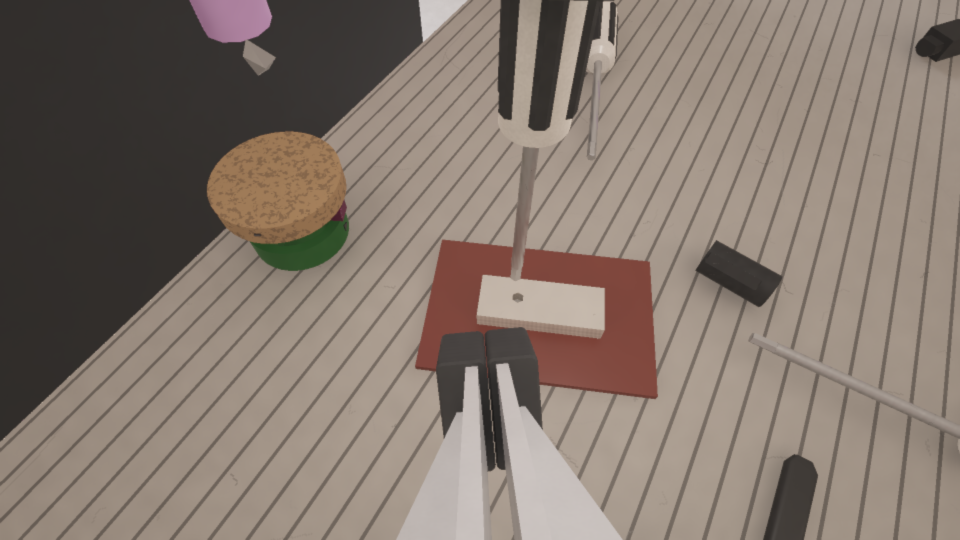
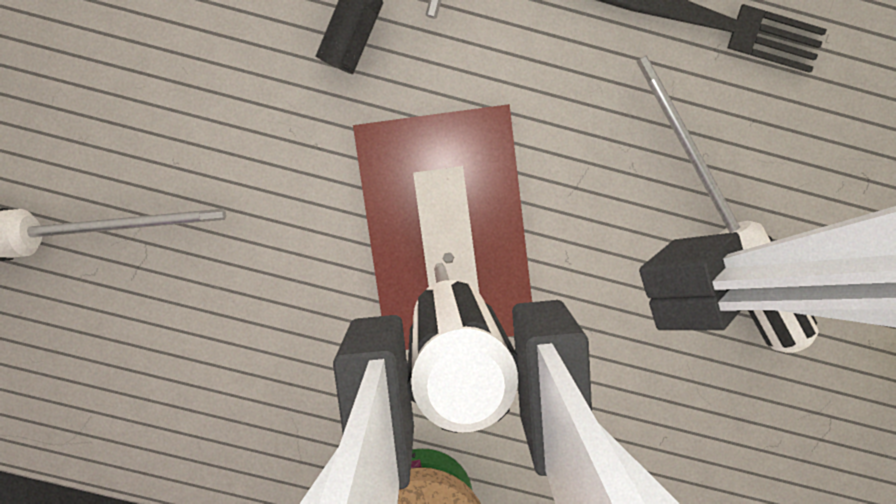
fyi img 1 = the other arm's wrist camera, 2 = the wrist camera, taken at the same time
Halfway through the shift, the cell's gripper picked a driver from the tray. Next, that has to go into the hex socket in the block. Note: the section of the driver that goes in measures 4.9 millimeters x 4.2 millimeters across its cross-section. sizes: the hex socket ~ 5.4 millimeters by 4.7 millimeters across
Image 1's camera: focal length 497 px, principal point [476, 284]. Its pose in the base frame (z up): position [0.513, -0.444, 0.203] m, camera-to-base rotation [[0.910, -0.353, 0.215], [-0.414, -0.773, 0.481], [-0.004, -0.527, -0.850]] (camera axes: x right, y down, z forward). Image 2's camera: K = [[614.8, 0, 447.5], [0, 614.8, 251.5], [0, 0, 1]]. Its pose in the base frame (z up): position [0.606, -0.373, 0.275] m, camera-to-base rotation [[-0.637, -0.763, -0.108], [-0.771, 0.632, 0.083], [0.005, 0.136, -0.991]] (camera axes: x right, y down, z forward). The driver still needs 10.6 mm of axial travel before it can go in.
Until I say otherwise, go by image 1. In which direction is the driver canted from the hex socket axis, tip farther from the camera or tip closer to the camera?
farther

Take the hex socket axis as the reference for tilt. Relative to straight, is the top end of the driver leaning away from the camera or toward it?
It leans 2 degrees toward the camera.

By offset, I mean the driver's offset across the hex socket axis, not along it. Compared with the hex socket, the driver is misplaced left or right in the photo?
Left

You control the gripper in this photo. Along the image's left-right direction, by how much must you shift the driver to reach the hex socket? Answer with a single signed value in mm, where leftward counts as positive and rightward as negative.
-2.1 mm

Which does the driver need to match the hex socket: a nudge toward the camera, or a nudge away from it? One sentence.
It needs a nudge toward the camera.

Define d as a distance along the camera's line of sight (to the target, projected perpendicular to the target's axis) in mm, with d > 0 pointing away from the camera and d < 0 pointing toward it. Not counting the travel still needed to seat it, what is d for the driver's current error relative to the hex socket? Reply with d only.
3.9
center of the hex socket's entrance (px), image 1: [517, 297]
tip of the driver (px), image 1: [515, 276]
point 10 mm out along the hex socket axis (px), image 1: [519, 285]
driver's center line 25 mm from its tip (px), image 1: [519, 244]
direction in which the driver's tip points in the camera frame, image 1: [0.01, 0.49, 0.87]
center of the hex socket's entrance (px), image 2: [448, 258]
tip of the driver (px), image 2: [439, 267]
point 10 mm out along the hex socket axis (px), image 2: [448, 261]
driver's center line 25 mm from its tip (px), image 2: [442, 278]
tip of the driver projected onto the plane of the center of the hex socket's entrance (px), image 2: [439, 263]
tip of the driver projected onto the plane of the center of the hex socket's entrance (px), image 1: [514, 289]

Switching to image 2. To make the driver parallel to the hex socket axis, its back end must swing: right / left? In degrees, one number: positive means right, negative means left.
-2

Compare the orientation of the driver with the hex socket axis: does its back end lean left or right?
right

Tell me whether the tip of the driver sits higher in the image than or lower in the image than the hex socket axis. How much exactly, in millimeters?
2.6 mm lower

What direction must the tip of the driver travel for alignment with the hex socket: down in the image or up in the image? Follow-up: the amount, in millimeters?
2.6 mm up
